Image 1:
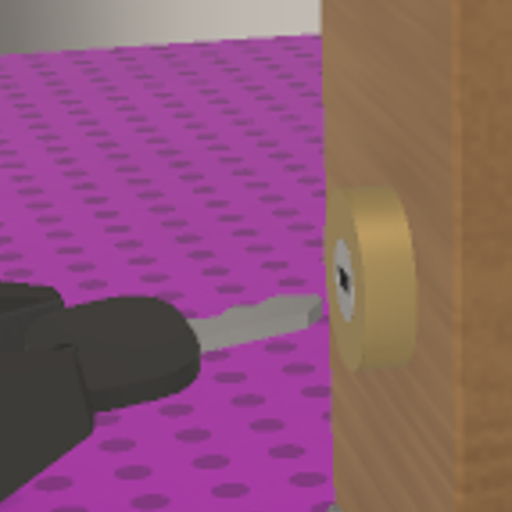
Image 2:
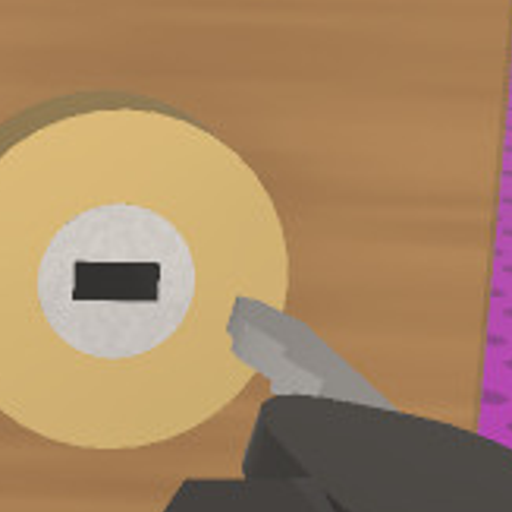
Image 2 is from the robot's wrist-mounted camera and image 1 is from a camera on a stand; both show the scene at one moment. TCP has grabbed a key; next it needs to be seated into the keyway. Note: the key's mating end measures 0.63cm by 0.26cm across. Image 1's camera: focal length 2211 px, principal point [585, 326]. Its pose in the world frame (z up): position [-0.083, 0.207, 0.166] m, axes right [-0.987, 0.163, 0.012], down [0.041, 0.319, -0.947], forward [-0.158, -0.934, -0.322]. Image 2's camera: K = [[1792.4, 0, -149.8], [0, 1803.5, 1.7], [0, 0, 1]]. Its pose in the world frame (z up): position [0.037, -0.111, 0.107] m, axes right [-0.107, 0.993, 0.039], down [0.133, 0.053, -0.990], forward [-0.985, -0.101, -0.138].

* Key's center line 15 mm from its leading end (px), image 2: [332, 403]
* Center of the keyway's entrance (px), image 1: [344, 280]

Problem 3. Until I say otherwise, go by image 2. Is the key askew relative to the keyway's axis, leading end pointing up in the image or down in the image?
Up

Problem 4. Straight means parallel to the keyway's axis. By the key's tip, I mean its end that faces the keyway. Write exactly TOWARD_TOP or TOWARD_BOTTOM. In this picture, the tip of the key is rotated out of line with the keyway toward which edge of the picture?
TOWARD_TOP
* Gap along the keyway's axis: 5.5 mm
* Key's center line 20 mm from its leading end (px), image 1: [184, 335]

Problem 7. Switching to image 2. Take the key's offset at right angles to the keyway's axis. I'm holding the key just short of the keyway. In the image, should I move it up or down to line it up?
up
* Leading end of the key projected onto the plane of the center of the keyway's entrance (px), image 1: [357, 301]
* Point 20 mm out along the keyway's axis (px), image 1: [208, 292]
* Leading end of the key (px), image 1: [319, 305]
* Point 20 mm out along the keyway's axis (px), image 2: [177, 370]
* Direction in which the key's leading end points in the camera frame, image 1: [0.89, -0.22, 0.40]

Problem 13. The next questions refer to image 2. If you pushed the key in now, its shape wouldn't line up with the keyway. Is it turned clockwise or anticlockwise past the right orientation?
It's turned clockwise past it.

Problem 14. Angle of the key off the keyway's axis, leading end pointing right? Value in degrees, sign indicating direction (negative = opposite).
-7.9

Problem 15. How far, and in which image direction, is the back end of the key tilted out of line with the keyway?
7.9° to the right

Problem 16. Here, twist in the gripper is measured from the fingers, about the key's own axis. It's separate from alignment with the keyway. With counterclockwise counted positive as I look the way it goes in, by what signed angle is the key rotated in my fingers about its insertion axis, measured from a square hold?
-14.7°

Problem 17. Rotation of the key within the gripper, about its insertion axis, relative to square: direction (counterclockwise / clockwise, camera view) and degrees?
clockwise, 14.7°
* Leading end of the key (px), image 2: [242, 314]
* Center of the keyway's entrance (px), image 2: [116, 281]
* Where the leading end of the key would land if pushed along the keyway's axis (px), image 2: [223, 291]
